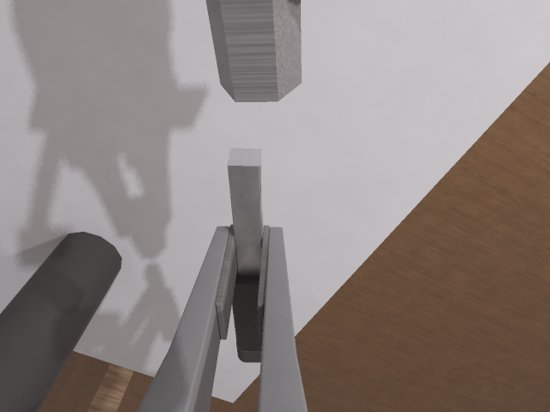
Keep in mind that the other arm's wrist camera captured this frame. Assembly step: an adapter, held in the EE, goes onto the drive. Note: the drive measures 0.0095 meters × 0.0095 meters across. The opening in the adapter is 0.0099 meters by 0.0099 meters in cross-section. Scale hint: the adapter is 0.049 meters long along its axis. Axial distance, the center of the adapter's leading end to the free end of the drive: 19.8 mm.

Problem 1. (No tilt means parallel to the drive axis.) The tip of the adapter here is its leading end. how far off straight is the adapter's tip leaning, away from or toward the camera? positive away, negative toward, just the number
+5°
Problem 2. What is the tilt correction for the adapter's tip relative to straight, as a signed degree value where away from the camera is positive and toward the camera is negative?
-5°
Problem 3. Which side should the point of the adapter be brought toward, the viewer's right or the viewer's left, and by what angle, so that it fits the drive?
The viewer's left, 4°
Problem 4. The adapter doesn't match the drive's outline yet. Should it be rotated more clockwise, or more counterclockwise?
It should be rotated more counterclockwise.
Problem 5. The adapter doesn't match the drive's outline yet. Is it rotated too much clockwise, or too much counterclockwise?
It's rotated too much clockwise.
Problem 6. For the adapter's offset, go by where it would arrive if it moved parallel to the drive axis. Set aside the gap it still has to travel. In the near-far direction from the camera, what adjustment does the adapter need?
Move it nearer the camera.
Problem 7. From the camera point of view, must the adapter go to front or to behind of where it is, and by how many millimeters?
To front, 4.3 mm
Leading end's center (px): (260, 84)
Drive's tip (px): (245, 156)
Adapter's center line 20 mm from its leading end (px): (253, 3)
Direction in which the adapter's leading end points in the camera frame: [0.05, 0.71, 0.70]
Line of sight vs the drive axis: 58°
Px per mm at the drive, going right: 3.4
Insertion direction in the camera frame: [-0.01, 0.77, 0.64]
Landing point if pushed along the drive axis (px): (262, 148)
